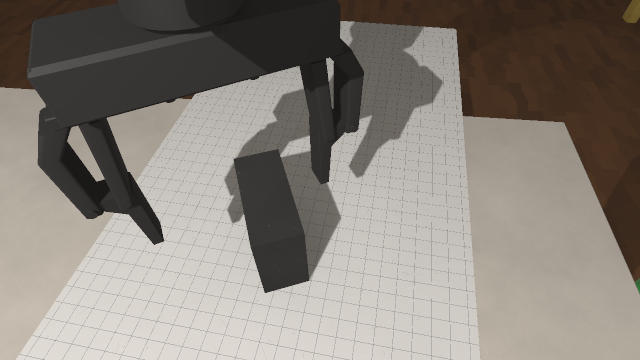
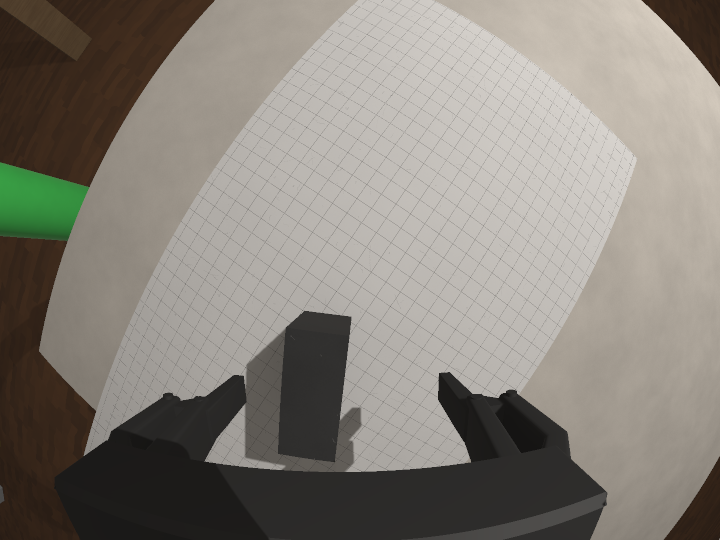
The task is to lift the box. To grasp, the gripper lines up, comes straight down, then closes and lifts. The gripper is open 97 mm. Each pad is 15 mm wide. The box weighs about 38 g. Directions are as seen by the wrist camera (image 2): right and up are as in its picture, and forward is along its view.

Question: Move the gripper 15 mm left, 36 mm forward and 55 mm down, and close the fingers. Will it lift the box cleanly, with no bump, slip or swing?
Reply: No.

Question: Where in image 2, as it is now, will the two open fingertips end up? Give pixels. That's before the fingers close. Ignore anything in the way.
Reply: (248, 444) and (396, 446)

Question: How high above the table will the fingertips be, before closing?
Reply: 36 mm
